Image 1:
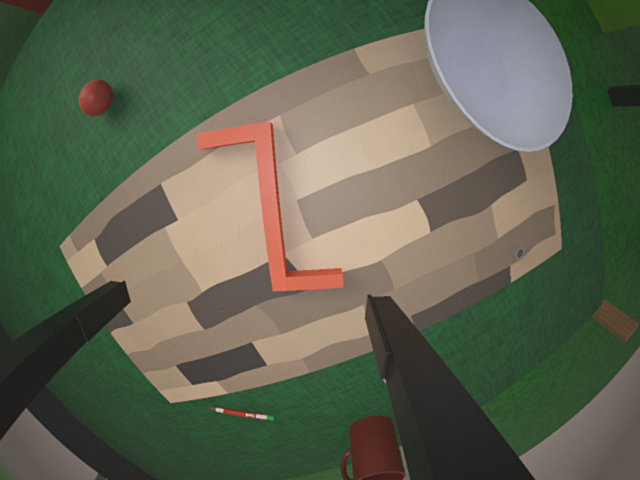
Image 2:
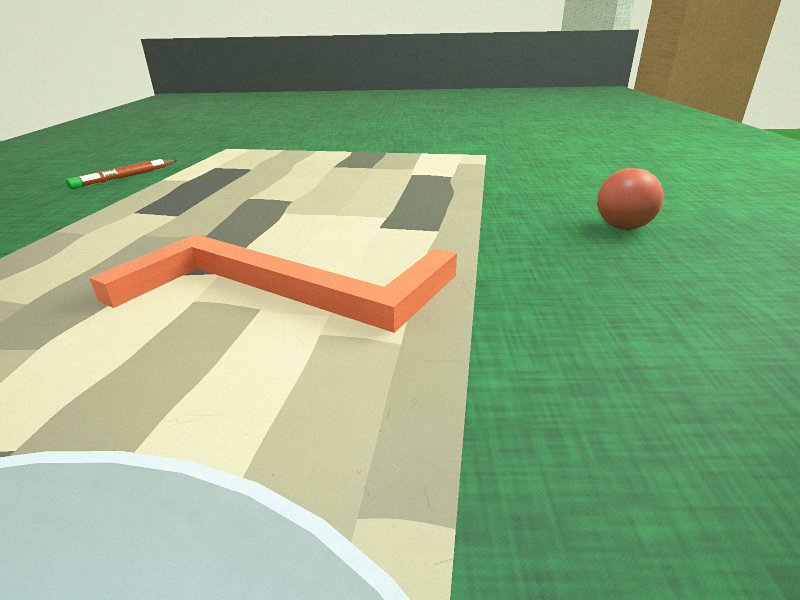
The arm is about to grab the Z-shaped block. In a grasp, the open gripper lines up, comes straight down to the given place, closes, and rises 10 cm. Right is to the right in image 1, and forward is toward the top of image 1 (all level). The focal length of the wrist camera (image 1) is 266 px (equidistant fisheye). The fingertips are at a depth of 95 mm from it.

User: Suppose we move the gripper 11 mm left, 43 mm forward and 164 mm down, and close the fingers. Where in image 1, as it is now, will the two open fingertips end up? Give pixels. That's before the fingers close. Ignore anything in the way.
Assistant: (220, 170) and (325, 169)

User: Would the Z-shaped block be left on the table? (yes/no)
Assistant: no

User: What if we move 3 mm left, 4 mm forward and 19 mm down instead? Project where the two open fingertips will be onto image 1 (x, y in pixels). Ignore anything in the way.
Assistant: (143, 267) and (352, 276)

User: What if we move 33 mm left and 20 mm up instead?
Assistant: (58, 303) and (267, 340)

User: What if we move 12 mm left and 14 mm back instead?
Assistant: (119, 315) and (333, 336)

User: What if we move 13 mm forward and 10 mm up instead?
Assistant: (107, 273) and (373, 288)

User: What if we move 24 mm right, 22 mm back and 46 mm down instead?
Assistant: (217, 291) and (392, 295)

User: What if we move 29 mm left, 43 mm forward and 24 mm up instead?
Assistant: (30, 209) and (268, 197)

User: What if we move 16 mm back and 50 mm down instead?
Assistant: (182, 278) and (349, 285)
